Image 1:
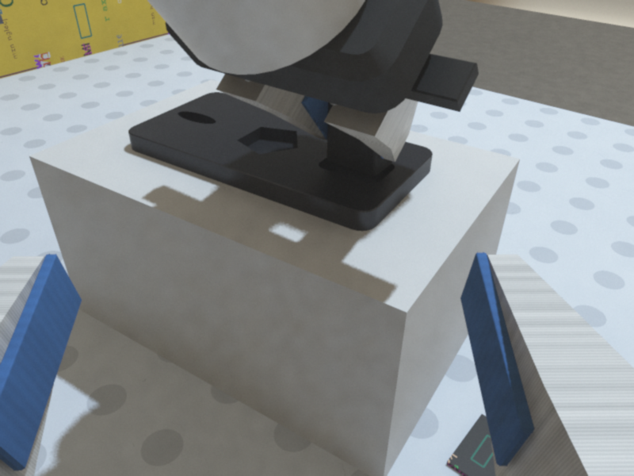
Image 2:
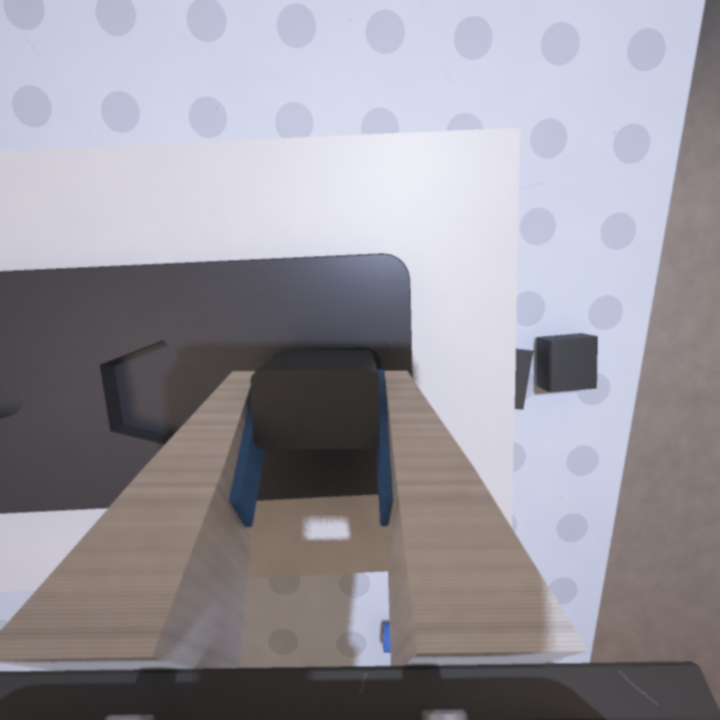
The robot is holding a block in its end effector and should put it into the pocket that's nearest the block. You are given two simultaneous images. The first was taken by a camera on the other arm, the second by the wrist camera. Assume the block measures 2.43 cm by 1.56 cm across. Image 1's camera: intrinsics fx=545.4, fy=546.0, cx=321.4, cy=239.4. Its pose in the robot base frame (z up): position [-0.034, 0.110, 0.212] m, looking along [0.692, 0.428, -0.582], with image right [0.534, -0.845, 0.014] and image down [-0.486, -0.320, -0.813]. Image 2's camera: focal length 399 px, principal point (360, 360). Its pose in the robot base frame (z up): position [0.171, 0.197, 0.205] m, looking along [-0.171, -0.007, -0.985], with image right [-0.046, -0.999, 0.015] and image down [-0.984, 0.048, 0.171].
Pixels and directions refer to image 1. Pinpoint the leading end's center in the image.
(359, 160)
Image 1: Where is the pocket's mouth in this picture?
(356, 165)
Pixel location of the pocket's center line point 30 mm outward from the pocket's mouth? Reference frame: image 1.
(360, 96)
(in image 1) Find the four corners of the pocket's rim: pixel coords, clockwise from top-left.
(314, 166), (339, 148), (398, 165), (376, 185)
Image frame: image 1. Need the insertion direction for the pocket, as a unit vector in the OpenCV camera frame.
[-0.01, 0.81, 0.58]
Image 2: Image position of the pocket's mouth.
(326, 387)
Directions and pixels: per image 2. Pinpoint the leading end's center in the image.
(325, 380)
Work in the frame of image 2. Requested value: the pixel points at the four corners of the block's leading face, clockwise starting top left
(276, 350), (373, 349), (372, 409), (278, 409)
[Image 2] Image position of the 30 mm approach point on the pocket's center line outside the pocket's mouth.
(315, 426)
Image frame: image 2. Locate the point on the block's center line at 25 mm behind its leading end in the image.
(316, 408)
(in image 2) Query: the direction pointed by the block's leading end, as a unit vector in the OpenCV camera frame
[-0.02, -0.17, 0.99]
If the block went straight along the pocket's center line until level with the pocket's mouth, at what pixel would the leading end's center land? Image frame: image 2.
(325, 379)
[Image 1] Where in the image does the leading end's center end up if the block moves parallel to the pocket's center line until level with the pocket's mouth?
(359, 163)
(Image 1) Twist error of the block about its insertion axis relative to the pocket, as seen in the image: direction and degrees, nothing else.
clockwise 3°
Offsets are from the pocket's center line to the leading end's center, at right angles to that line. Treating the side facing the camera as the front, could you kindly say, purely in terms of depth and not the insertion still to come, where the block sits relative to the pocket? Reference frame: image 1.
Behind it
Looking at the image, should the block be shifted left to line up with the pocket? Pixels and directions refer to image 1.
Yes
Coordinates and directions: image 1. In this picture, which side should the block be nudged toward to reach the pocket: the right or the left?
It should be nudged toward the left.
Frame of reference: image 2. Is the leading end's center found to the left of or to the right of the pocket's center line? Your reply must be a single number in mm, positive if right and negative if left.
-0.1
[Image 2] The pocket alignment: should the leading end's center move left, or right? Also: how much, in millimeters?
right, 0.1 mm
